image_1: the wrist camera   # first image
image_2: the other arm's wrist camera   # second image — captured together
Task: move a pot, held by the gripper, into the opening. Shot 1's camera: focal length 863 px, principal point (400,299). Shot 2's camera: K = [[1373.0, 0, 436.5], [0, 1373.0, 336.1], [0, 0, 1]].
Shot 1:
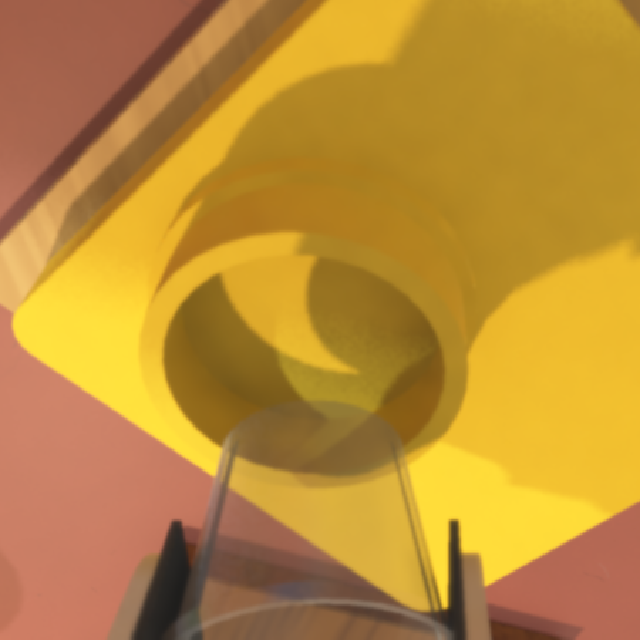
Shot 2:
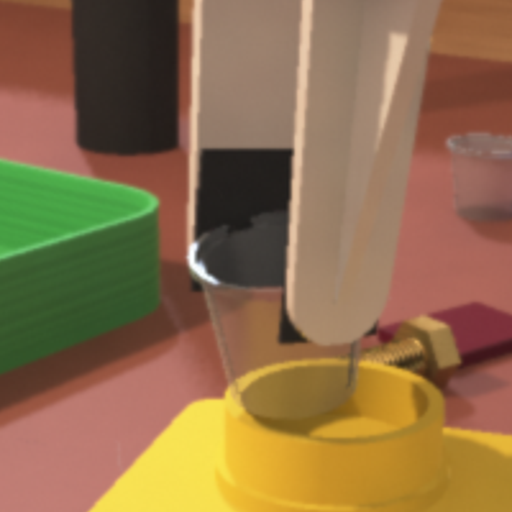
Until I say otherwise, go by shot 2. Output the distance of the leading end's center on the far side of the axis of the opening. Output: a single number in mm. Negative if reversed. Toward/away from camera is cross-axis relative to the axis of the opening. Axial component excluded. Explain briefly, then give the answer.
Shot 2: leading end at (294,384), opening at (335,398)
Shot 1: leading end at (313,458), opening at (304,374)
Let g be the gap along the axis, d the offset away from shot 2's camera, and s the offset to the right in shot 2
s ≈ -8.3 mm
In shot 2 it looks 2.5 mm out along the axis: 0.92 g + 0.39 d + 0.01 s = 2.5
In shot 1 it looks 3.1 mm across the axis (right is positive): -0.93 d + 0.36 s = 3.1
Solving: g = 5.6 mm, d = -6.5 mm
Answer: -6.5

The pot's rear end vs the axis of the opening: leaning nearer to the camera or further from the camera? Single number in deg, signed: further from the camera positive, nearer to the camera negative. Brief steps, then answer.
If it were straight, the pot would be seen about 68° from end-on
It's seen about 59° from end-on
Its rear end leans 68 - 59 = 9° nearer to the camera, so its leading end points further from the camera
Answer: -9

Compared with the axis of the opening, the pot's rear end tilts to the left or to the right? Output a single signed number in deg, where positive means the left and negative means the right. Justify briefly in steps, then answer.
Leading end at (294,384)
30 mm back along its center line: (282,248)
If it were straight, that would be at (296,240)
The difference has a component of 13.4 px to the left
At about 5.28 px/mm, that's 13.4 / 5.28 = 2.5 mm
Its rear end leans asin(2.5 / 30) = 5° that way, so its leading end points to the right
Answer: 5

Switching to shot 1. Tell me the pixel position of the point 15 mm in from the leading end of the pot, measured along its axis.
(313,555)

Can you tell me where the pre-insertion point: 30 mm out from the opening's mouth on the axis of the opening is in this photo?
(276,551)

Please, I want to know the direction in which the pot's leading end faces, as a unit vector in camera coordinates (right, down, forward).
[-0.07, -0.69, 0.72]

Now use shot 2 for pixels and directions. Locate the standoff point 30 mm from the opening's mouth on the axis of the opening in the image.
(339,259)

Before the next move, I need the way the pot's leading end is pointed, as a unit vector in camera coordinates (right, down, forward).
[0.02, 0.87, 0.49]

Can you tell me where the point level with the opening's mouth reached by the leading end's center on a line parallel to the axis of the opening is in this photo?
(293,410)

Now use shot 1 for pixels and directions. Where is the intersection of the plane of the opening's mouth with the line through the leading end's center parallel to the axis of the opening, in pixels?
(316,430)

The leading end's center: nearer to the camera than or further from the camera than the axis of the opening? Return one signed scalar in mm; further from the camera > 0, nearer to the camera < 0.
10.2

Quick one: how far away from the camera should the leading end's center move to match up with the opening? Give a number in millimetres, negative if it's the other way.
-10.2
